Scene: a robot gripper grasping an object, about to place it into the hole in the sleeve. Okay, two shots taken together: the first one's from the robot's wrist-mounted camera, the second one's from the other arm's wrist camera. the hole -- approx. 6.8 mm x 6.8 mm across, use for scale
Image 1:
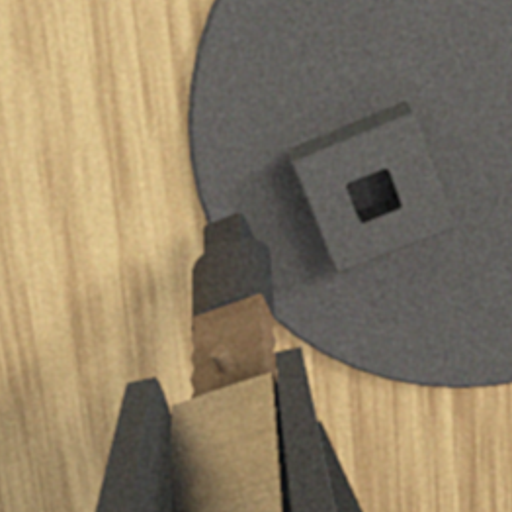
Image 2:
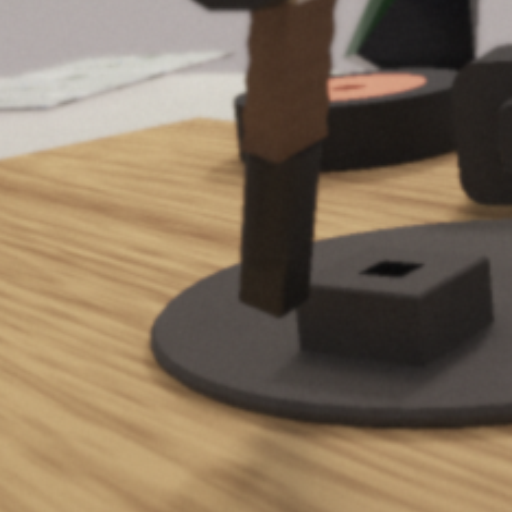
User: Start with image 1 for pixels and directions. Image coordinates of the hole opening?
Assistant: [374, 196]
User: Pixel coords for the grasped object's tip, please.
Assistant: [230, 234]
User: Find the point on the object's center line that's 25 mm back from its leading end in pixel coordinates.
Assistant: [233, 337]
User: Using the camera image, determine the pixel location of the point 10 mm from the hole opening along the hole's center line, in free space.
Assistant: [382, 214]
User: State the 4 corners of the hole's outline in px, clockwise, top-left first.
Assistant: [344, 184], [388, 166], [403, 207], [360, 225]
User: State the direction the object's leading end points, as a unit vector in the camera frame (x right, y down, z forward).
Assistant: [0.05, -0.62, 0.78]
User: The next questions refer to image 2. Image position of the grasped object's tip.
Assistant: [273, 300]
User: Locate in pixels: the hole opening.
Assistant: [391, 269]
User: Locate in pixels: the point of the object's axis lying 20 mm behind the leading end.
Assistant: [284, 150]
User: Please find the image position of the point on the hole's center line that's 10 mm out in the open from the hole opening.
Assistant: [384, 195]
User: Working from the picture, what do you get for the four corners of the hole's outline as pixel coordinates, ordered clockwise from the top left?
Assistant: [356, 274], [383, 260], [426, 264], [400, 278]
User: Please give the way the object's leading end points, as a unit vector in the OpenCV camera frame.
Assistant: [-0.04, 0.91, 0.41]
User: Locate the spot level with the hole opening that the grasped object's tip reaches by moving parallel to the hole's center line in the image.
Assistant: [275, 315]
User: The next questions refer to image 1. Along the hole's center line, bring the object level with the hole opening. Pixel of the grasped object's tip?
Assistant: [229, 230]
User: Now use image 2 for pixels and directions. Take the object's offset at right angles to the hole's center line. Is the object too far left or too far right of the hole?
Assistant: left
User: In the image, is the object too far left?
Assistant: Yes
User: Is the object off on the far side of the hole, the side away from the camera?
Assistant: No
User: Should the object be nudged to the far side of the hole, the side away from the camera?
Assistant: Yes
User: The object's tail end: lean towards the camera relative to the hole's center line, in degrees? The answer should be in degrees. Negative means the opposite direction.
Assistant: 14
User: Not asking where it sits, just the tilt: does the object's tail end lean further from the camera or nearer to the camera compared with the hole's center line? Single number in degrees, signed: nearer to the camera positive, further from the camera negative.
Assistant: 14
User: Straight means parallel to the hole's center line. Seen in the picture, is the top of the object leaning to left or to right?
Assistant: right
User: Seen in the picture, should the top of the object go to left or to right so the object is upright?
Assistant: left
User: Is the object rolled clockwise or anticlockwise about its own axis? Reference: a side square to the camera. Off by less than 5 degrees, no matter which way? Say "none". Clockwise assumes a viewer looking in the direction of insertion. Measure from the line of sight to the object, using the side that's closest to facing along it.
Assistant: Clockwise
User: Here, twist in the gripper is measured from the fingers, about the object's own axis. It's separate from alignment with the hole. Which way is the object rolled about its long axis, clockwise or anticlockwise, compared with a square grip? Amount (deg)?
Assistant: Anticlockwise, 11 degrees
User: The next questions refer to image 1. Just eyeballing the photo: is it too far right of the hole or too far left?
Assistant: It's too far left.
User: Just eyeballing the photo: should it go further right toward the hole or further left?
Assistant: It should go further right.
